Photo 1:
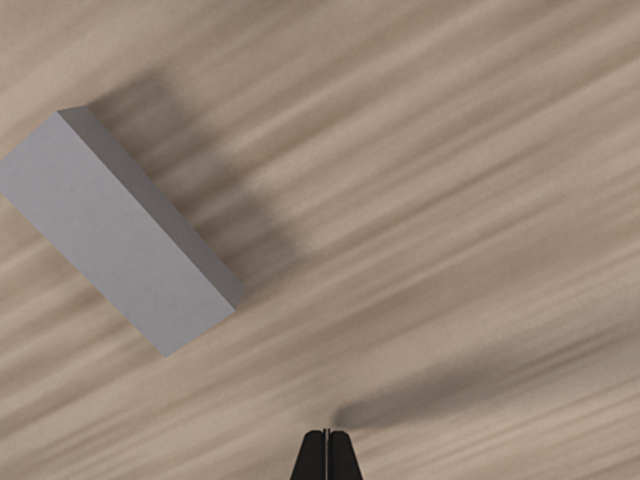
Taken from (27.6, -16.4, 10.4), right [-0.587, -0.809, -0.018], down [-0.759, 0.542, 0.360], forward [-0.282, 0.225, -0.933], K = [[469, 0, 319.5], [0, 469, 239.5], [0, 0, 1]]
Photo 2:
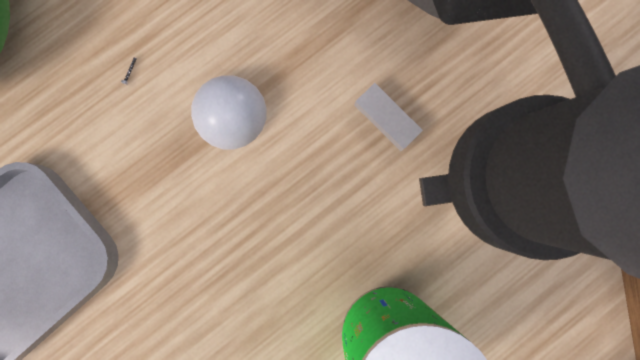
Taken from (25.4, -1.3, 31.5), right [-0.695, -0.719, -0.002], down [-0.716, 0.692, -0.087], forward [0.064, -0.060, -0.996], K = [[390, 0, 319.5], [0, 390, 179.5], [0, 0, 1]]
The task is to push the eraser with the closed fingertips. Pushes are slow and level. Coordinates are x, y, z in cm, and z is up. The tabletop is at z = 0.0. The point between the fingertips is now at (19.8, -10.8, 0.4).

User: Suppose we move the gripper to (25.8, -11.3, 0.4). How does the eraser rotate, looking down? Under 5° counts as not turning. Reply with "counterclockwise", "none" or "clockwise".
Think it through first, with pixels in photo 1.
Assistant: The push goes from (326, 438) to (197, 265).
In photo 1, it goes mostly up.
The center of mass is at (127, 237). Projected to the push's height, it's at (130, 234).
The push's line passes right of the center of mass.
Pushing up, right of the center of mass, turns it counterclockwise.
Answer: counterclockwise

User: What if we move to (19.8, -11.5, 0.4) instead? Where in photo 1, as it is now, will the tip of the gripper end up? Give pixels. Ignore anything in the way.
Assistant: (348, 426)
